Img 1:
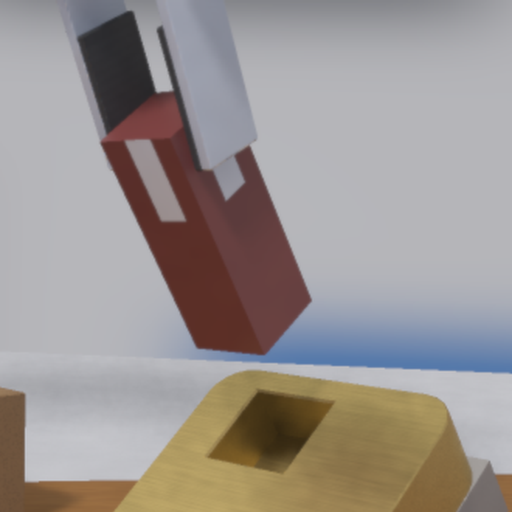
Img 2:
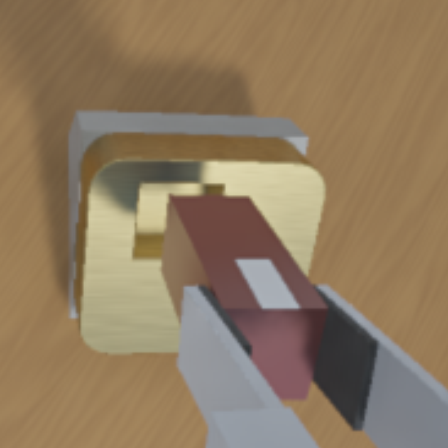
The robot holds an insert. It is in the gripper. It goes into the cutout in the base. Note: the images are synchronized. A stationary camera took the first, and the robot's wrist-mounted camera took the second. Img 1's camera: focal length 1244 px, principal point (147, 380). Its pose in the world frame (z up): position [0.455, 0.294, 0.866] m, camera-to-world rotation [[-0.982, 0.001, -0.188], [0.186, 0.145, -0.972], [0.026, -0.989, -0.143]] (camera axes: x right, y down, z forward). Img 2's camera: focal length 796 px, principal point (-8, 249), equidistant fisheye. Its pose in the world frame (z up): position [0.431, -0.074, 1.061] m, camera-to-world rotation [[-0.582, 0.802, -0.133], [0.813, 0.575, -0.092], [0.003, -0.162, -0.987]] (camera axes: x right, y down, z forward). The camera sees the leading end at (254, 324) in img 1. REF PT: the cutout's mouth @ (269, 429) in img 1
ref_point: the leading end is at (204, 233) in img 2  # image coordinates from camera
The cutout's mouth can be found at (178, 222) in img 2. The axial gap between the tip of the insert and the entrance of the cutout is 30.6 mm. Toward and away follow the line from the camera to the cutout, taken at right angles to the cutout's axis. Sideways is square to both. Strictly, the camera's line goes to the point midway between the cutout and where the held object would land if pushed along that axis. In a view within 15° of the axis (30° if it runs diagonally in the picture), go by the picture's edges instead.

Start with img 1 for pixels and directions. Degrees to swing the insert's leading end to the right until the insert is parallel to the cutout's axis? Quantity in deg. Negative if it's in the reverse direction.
+2
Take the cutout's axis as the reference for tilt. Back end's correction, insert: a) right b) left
b
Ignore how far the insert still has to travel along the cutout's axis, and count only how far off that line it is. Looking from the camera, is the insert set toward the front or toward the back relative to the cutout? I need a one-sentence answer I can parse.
It is set toward the back.
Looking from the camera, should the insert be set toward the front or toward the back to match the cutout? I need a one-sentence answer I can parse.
It should be set toward the front.
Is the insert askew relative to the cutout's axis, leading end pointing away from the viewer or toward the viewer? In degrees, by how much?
toward, 3 degrees
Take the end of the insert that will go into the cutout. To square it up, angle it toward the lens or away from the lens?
Away from the lens
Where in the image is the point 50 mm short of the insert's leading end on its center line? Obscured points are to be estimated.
(188, 174)
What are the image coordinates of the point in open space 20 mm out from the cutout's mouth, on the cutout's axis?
(244, 379)
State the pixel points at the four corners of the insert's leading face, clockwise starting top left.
(244, 296), (312, 300), (264, 355), (196, 348)
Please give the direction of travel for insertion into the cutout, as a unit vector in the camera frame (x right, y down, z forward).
[0.41, 0.73, 0.55]
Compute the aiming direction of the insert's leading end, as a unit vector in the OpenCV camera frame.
[0.39, 0.77, 0.51]
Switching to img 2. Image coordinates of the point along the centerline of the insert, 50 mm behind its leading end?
(247, 316)
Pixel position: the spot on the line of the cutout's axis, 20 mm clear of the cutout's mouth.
(190, 251)
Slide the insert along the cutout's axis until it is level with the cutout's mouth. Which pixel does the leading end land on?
(183, 191)
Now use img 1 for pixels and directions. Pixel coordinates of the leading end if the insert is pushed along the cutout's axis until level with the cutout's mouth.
(291, 401)
